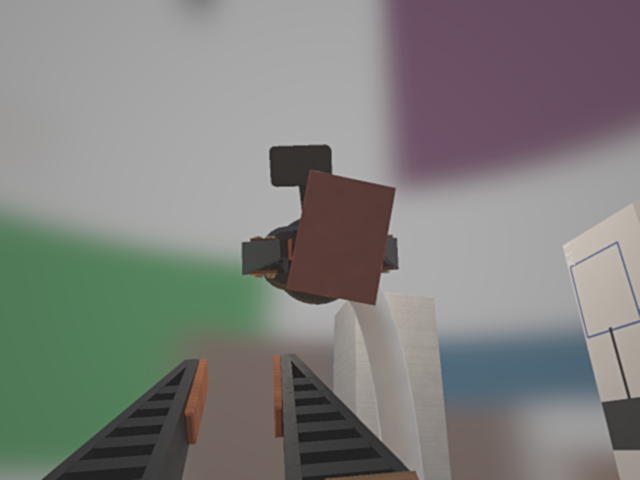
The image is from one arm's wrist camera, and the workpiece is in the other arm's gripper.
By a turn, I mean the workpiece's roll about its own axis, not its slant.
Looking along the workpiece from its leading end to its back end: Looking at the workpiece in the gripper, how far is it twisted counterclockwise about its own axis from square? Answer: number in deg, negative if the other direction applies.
-13.0

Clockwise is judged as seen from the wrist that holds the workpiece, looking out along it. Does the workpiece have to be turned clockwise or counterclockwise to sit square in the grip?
Clockwise

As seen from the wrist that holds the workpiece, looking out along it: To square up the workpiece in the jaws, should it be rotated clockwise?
Yes
